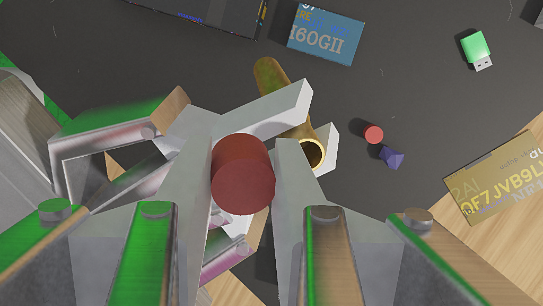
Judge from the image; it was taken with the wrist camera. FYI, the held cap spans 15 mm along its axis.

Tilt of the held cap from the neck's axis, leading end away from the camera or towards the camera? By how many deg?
towards, 5°
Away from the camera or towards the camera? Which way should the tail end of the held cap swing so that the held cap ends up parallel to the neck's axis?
towards
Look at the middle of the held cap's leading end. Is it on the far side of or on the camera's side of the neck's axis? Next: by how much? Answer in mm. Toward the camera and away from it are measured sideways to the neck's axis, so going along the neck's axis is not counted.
camera's side, 5.4 mm
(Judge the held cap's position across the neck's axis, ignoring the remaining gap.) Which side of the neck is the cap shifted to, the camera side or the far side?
The camera side, 5.4 mm.
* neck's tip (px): (306, 155)
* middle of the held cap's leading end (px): (239, 159)
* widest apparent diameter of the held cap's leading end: 59 px
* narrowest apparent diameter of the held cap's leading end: 52 px
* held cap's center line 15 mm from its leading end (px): (244, 187)
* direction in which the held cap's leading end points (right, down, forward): [-0.14, -0.44, 0.89]
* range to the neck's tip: 12.3 cm
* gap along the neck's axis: 2.3 mm
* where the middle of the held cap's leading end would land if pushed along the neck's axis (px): (239, 156)
